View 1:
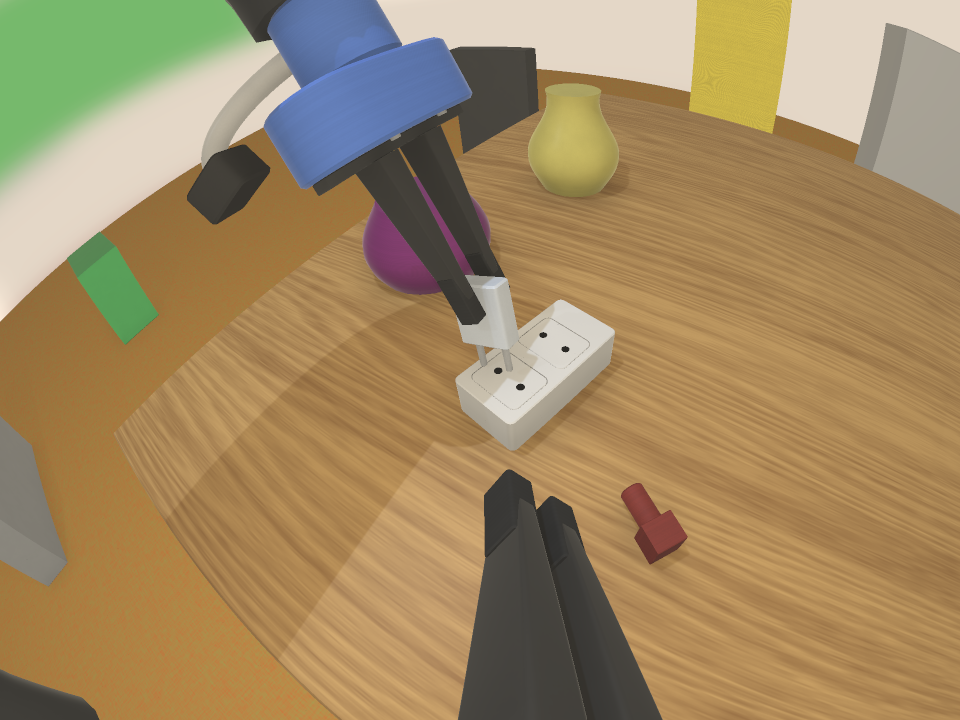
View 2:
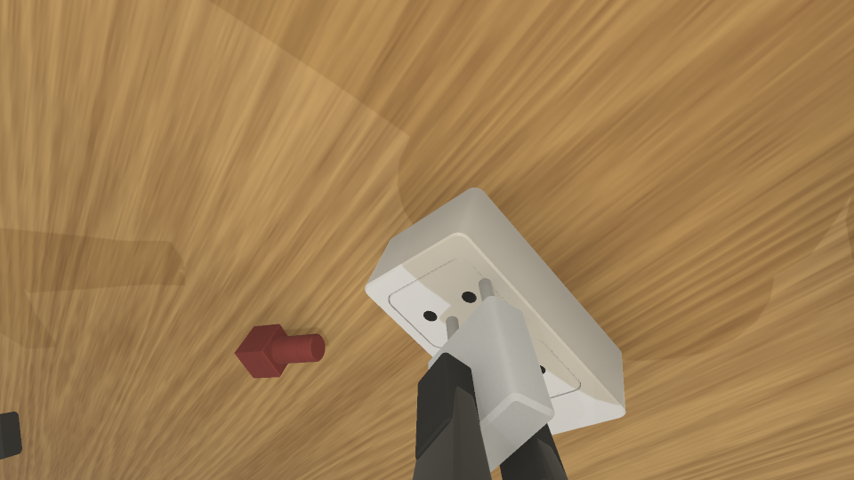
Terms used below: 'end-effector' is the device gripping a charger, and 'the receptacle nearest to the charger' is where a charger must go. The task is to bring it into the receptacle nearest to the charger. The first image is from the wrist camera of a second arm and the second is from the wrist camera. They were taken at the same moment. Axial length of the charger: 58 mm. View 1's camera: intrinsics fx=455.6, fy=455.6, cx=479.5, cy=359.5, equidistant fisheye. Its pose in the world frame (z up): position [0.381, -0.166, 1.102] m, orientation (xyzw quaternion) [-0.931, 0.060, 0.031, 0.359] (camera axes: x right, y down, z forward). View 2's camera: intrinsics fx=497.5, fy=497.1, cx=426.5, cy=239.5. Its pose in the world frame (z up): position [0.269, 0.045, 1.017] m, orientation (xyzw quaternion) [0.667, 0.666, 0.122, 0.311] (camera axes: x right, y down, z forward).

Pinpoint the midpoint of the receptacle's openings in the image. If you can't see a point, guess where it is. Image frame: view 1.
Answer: (509, 378)
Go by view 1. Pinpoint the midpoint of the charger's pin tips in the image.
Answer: (496, 367)
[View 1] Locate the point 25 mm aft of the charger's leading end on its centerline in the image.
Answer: (488, 331)
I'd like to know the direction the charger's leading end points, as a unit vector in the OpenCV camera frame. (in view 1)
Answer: [0.21, 0.84, 0.51]
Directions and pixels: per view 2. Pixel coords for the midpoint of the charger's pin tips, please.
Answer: (467, 301)
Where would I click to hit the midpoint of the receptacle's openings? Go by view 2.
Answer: (449, 306)
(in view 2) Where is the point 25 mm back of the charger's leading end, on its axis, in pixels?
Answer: (476, 352)
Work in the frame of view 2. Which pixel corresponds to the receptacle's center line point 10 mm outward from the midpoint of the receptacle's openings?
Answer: (442, 326)
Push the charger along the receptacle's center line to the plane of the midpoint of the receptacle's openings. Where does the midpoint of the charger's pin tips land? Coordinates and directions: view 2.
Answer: (469, 296)
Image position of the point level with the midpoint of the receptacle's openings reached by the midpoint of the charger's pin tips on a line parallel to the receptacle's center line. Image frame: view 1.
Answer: (497, 370)
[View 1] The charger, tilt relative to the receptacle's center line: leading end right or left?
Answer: right
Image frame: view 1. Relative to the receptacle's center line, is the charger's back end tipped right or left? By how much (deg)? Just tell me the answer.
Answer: 6 degrees left
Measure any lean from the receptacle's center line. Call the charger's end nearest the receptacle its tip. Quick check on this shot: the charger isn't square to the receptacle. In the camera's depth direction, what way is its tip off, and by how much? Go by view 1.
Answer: Toward the camera, 17°
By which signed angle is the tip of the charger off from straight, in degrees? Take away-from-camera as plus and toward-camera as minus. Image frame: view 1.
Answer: -17°
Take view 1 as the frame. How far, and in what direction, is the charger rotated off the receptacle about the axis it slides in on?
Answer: 14 degrees counterclockwise
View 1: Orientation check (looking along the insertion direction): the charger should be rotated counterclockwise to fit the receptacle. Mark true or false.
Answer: False
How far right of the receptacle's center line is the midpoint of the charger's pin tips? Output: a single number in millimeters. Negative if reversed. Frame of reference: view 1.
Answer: -6.8
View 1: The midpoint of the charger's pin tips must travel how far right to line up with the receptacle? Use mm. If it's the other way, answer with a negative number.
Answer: 6.8
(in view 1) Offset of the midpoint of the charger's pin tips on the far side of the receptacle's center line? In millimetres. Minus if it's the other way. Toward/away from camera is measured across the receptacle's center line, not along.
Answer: 7.4
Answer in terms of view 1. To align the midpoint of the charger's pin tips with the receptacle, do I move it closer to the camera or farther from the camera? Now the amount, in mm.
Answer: 7.4 mm closer
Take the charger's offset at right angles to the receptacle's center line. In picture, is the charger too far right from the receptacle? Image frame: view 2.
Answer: Yes
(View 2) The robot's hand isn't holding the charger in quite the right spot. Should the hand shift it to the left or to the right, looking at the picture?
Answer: It should shift it to the left.
